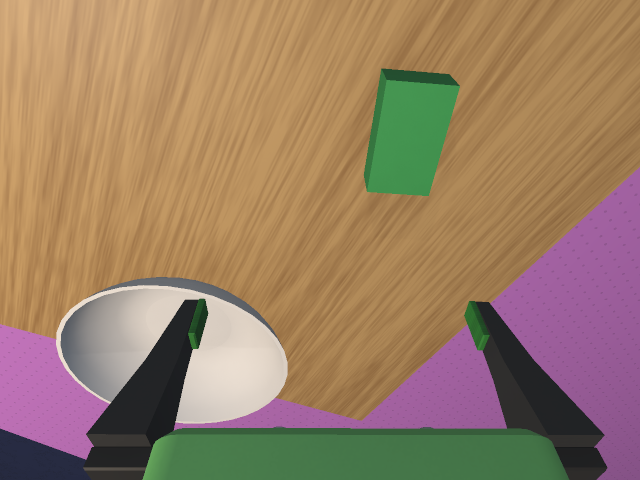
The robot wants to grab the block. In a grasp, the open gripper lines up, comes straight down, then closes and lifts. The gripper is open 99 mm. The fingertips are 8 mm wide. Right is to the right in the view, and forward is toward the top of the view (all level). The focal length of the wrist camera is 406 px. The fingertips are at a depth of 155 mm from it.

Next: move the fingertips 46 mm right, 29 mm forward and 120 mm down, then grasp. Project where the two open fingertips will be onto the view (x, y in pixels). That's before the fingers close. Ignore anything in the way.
(324, 113) and (496, 116)

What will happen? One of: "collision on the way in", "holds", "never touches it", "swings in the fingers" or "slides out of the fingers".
holds

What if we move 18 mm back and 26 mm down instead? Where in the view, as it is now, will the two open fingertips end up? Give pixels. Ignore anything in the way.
(226, 291) and (440, 293)

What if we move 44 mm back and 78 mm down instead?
(246, 261) and (411, 262)

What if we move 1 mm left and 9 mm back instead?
(209, 321) and (459, 323)

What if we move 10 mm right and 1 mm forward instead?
(231, 303) and (491, 306)
